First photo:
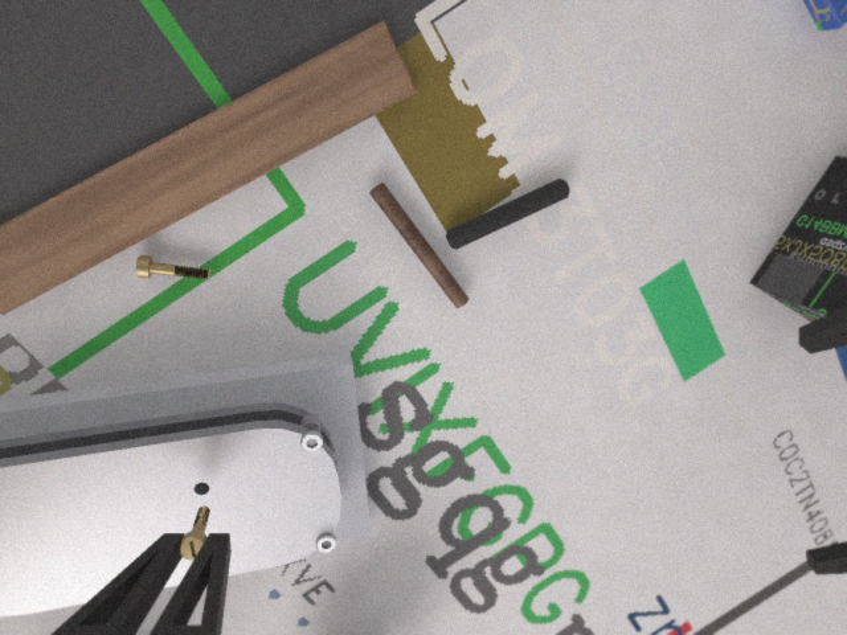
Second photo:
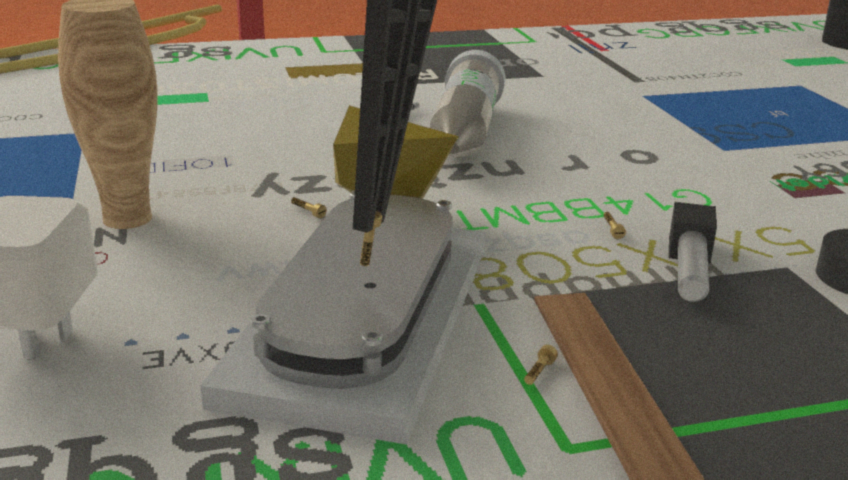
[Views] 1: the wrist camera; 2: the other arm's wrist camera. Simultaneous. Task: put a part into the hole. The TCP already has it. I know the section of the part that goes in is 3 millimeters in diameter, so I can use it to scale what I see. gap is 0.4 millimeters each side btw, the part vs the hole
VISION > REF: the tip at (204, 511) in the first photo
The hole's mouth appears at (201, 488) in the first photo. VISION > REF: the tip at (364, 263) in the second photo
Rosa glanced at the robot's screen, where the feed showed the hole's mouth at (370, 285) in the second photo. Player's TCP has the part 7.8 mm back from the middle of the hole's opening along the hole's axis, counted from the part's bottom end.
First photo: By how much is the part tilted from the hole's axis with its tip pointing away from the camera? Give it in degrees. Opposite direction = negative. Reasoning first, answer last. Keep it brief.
Tip at (204, 511)
10 mm back along its center line: (197, 532)
If it were straight, that would be at (198, 538)
The difference has a component of 5.5 px closer to the camera
At about 3.71 px/mm, that's 5.5 / 3.71 = 1.5 mm
Its rear end leans asin(1.5 / 10) = 9° that way, so its tip points farther from the camera
Answer: 9
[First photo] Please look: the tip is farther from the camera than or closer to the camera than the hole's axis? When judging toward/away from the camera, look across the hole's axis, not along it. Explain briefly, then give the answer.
The first photo: tip at (204, 511), hole at (201, 488)
The second photo: tip at (364, 263), hole at (370, 285)
Let g be the gap along the axis, d the offset away from the first photo's camera, and s the offset to the right in the first photo
s ≈ 1.7 mm
In the first photo it looks 5.1 mm out along the axis: 0.57 g + 0.82 d - 0.01 s = 5.1
In the second photo it looks 6.4 mm out along the axis: 0.87 g + 0.3 d - 0.39 s = 6.4
Solving: g = 7.8 mm, d = 0.8 mm
Answer: Farther
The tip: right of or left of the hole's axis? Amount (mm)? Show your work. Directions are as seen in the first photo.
Tip at (204, 511), hole at (201, 488)
Gap along the axis ≈ 7.8 mm
Pushed straight in, it lands at (208, 492)
Its miss has a component of 7.0 px right
Scale that way ≈ 4.13 px/mm
Offset = 7.0 / 4.13 = 1.7 mm
Answer: Right, 1.7 mm
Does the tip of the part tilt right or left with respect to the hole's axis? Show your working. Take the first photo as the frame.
Tip at (204, 511)
10 mm back along its center line: (197, 532)
If it were straight, that would be at (198, 538)
The difference has a component of 1.9 px left
At about 4.62 px/mm, that's 1.9 / 4.62 = 0.4 mm
Its rear end leans asin(0.4 / 10) = 2° that way, so its tip points right
Answer: Right
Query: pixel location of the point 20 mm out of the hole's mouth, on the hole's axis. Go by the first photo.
(189, 541)
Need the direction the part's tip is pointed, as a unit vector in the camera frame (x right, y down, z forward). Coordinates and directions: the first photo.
[-0.21, -0.19, 0.96]
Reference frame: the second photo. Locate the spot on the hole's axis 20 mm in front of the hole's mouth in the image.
(369, 225)
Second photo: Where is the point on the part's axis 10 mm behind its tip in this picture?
(369, 234)
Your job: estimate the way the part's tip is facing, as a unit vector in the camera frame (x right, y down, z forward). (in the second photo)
[-0.17, 0.86, 0.48]
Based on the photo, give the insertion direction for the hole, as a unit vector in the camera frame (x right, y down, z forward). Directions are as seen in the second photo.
[-0.02, 0.89, 0.45]
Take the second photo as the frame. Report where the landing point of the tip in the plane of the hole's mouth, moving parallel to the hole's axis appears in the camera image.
(364, 287)
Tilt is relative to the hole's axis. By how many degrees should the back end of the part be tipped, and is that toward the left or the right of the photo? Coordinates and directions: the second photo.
8°, toward the left.
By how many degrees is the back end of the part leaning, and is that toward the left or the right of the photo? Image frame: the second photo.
8°, toward the right.
